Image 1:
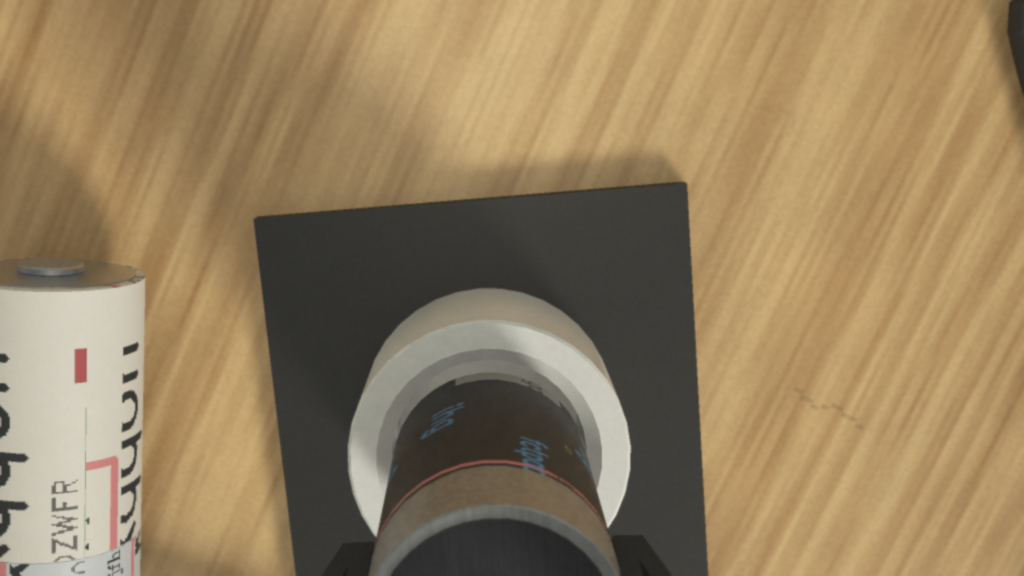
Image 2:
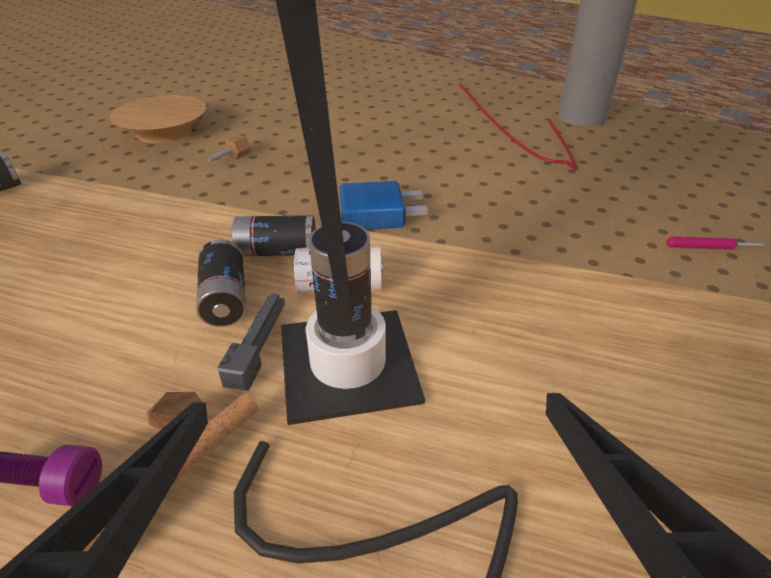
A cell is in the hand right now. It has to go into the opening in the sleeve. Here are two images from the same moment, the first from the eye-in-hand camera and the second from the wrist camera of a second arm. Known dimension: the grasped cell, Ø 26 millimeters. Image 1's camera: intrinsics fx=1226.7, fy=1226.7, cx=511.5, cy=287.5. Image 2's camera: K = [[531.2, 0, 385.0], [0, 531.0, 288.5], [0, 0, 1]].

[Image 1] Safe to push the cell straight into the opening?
Yes. It's lined up and straight, so push it straight in.
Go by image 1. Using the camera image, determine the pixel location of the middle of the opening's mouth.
[489, 459]
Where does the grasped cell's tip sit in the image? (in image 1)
[489, 465]
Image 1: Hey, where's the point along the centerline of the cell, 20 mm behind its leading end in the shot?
[491, 519]
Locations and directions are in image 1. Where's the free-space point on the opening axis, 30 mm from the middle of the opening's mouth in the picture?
[491, 543]
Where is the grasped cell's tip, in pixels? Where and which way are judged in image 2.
[345, 323]
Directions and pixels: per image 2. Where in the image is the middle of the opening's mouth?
[345, 325]
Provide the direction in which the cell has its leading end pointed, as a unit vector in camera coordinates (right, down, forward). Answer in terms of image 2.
[0.00, 0.77, 0.64]
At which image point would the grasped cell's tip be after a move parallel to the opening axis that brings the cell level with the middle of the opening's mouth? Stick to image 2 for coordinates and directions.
[345, 325]
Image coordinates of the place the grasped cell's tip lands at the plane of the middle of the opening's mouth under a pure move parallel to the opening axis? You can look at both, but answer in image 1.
[489, 461]
